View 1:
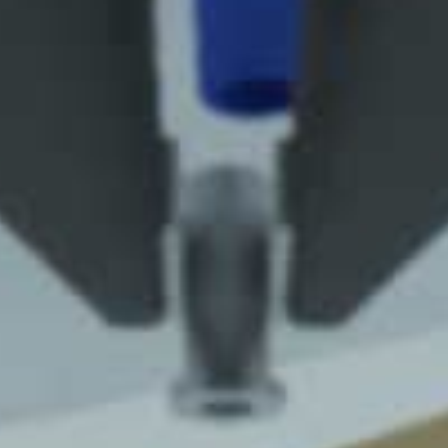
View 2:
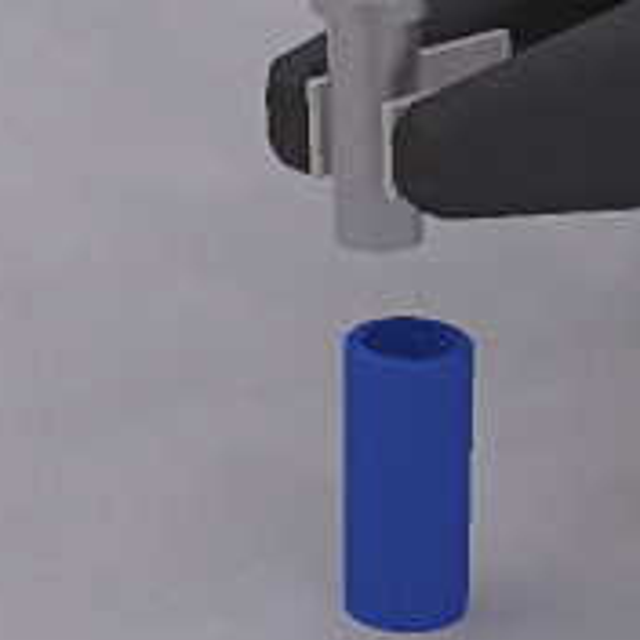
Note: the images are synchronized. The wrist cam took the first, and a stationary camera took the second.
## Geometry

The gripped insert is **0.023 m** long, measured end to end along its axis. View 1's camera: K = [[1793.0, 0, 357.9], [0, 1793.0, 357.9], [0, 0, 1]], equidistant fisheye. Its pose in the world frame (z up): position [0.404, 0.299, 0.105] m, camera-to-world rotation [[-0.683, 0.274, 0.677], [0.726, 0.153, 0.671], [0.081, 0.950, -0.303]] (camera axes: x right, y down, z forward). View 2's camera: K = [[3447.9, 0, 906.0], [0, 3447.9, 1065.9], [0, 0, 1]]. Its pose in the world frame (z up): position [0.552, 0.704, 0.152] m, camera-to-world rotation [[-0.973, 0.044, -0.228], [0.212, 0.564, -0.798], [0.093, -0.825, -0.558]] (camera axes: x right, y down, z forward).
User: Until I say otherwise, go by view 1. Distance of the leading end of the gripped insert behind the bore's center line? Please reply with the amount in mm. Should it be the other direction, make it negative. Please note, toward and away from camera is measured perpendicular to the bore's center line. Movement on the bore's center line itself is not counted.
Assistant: 0.3
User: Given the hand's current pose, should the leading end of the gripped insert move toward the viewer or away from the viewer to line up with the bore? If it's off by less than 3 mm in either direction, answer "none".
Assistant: none
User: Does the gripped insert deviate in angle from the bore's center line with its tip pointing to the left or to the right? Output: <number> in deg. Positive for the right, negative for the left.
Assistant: 3
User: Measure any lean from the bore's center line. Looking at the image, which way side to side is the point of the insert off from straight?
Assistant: Right
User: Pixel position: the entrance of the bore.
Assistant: [258, 95]
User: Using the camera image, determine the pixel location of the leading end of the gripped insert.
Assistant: [225, 181]
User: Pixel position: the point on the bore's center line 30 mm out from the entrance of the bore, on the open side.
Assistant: [278, 389]
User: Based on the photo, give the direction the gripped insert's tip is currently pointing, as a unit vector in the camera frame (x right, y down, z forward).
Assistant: [-0.03, -0.95, 0.31]
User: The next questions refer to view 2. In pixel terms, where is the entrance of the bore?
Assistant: [409, 340]
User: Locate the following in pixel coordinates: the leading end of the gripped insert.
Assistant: [379, 237]
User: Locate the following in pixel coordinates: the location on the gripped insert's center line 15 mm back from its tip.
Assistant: [374, 72]
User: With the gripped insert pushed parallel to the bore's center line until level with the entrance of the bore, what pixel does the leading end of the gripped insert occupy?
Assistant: [378, 329]
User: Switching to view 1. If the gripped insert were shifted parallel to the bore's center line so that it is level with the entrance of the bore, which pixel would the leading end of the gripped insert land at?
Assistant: [221, 99]
